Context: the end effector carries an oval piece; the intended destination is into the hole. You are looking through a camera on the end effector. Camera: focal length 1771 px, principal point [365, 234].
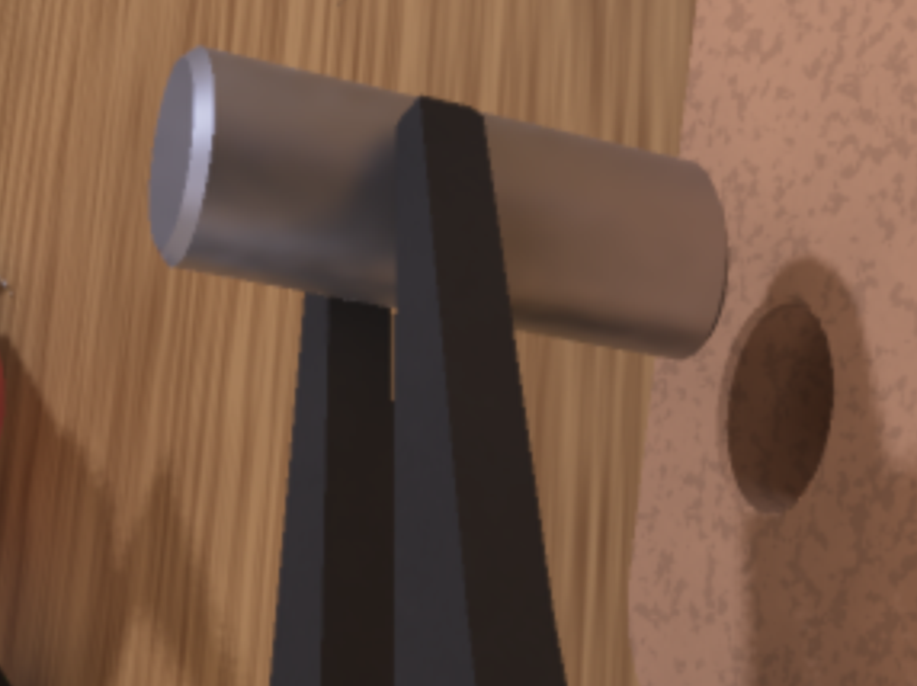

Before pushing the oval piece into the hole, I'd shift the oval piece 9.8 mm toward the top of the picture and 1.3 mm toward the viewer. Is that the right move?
Not yet. That move goes the wrong way. Tilt the oval piece's back end 7.2° toward the viewer, pivoting on its tip. Turn it 20.1° clockwise, as seen from its back end. Shift the oval piece 9.8 mm toward the bottom of the picture and 1.3 mm toward the viewer. Then guide it straight in.
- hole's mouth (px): [772, 406]
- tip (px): [693, 261]
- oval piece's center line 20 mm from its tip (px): [461, 212]
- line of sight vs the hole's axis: 47.3°
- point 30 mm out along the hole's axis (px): [456, 347]
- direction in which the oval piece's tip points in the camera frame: [0.91, 0.18, 0.37]
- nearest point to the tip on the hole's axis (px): [677, 388]
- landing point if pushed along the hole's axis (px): [786, 282]
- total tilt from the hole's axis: 7.3°
